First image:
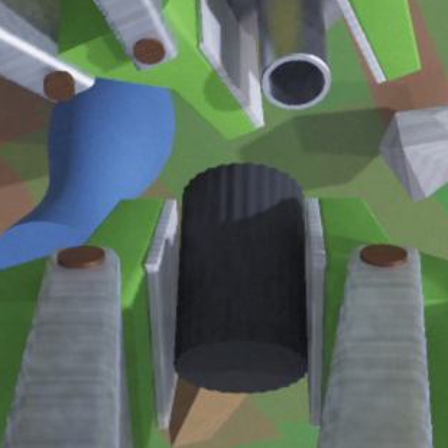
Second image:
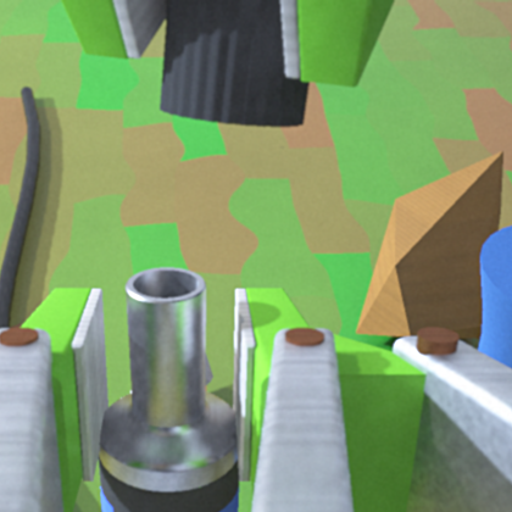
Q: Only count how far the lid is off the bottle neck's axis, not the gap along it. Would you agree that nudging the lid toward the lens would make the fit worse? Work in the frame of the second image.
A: Yes

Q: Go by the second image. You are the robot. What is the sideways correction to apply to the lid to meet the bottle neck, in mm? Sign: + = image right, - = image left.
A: -7.9 mm

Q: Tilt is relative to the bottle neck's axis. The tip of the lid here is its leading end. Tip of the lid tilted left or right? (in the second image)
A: Left

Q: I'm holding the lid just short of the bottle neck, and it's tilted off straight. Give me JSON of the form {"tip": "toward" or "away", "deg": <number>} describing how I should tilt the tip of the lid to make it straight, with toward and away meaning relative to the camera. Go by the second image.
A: {"tip": "away", "deg": 7}

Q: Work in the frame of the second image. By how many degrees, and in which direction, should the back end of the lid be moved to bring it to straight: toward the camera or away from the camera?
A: 7°, toward the camera

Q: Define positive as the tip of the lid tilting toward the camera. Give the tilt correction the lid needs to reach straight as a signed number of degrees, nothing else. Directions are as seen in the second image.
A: -7
